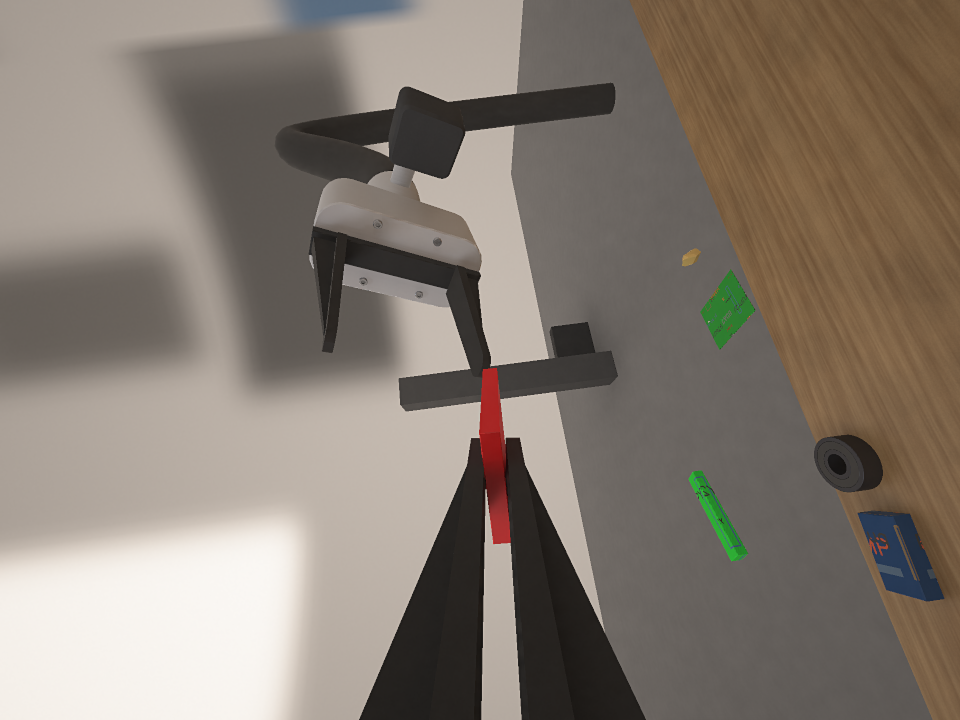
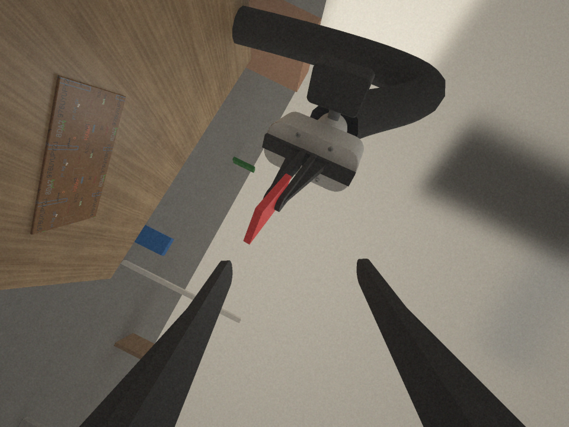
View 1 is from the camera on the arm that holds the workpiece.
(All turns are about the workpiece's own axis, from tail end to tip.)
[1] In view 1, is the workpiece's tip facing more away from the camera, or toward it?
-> Away
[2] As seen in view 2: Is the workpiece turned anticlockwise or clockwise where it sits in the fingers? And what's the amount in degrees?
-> Clockwise, 5°
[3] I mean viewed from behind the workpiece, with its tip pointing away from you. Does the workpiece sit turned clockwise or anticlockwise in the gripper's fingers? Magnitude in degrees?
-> Anticlockwise, 5°
